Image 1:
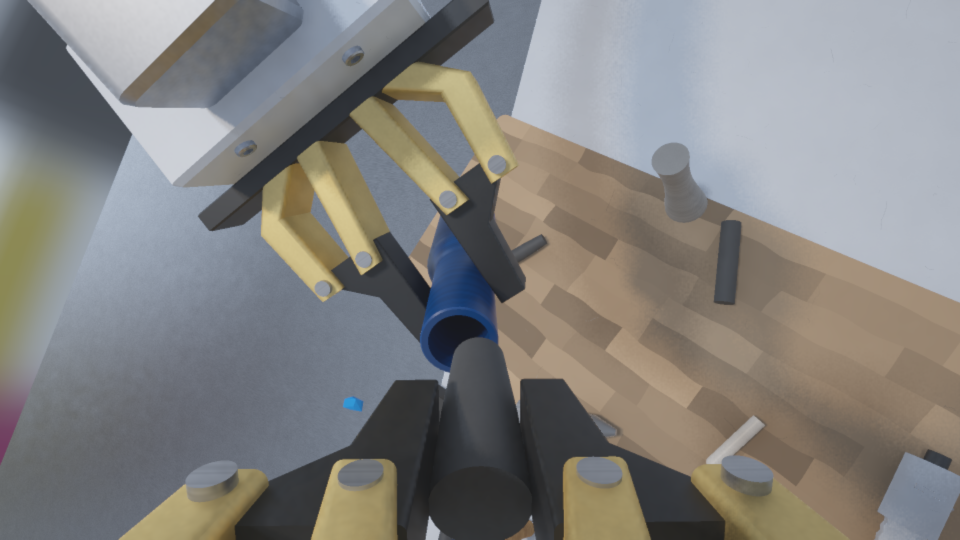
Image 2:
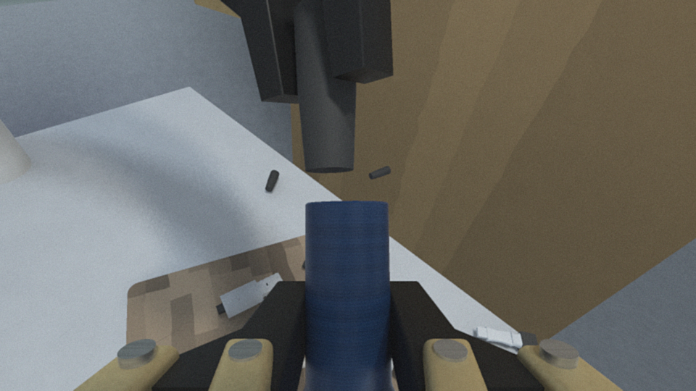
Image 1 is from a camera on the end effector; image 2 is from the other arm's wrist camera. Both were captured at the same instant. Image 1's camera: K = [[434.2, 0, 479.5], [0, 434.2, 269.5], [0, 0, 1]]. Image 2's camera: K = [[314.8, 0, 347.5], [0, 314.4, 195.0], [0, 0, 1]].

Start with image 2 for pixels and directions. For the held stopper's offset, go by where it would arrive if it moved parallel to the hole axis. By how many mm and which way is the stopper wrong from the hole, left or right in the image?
3.8 mm left
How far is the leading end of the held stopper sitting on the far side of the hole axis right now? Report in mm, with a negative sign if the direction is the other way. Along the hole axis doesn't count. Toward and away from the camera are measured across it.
+2.4
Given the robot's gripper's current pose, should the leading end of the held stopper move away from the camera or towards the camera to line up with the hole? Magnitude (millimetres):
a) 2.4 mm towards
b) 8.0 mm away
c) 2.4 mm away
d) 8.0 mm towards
a
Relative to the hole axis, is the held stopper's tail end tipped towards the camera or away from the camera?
Towards
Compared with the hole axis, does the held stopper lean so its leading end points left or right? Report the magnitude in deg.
1.4 deg right
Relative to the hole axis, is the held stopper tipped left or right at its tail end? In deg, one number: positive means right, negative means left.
-1.4
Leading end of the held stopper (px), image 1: (478, 360)
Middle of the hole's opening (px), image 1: (459, 342)
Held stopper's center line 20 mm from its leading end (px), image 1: (479, 423)
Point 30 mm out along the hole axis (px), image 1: (452, 438)
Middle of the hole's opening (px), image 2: (346, 202)
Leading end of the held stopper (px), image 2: (329, 170)
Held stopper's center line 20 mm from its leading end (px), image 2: (326, 85)
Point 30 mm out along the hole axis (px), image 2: (345, 72)
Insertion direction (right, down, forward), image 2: [0.01, 1.00, -0.07]
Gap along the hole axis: 7.7 mm
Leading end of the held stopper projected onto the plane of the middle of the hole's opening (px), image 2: (329, 203)
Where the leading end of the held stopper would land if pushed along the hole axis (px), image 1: (478, 340)
